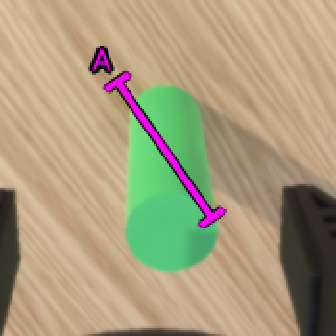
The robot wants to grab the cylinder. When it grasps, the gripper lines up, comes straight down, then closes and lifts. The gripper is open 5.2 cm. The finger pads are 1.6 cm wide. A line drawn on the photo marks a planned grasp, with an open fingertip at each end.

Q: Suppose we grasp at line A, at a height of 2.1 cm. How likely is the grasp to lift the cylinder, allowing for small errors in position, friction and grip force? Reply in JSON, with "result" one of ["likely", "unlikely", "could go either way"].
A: {"result": "likely"}
